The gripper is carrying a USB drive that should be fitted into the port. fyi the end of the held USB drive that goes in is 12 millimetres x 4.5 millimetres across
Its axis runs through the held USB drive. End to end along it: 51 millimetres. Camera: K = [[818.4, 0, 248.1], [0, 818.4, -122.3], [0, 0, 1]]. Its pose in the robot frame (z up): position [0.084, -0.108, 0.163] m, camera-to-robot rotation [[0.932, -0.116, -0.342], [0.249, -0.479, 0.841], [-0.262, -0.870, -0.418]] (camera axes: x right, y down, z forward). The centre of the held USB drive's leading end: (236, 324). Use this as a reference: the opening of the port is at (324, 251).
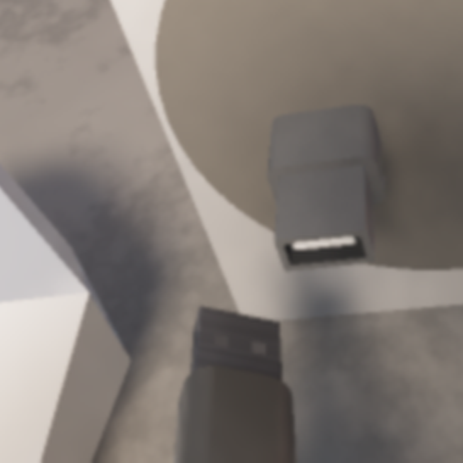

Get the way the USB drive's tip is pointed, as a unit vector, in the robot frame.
[-0.30, 0.94, -0.16]
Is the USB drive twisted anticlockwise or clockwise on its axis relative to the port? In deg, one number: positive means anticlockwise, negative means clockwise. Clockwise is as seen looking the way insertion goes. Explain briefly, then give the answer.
Across its tip, its midline runs from (196, 316) to (276, 332)
Matched to the port, that would run from (196, 332) to (276, 315)
So it's rolled about 29° clockwise
Answer: -29
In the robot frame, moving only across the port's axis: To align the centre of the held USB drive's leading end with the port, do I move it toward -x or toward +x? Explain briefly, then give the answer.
Move to the right ≈ 12.6 mm, along [0.95, 0.16, -0.28]
Move further from the camera ≈ -1.5 mm, along [-0.28, -0.05, -0.96]
x: 12.6 × 0.95 + -1.5 × -0.28 = 12.4 mm
Answer: +x
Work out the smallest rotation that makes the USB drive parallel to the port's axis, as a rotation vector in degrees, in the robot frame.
[9, 2, -8]
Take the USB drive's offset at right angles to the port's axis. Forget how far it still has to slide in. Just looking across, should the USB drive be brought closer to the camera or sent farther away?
closer
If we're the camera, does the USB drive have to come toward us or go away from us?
toward us
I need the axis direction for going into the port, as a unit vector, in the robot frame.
[-0.16, 0.99, 0.00]
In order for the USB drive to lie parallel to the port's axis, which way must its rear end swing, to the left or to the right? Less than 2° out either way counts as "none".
Left
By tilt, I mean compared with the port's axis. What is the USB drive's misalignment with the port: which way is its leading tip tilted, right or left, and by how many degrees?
Left, 5 degrees
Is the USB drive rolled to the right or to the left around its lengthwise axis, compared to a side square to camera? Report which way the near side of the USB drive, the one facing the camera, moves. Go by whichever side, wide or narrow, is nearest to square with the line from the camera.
Right
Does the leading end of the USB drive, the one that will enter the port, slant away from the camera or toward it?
away
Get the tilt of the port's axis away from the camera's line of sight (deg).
51
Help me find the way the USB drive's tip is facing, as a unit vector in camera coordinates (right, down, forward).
[0.00, -0.27, 0.96]
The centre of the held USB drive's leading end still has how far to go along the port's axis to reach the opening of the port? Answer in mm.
12.5 mm
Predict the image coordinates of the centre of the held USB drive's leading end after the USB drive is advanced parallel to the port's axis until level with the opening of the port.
(245, 250)
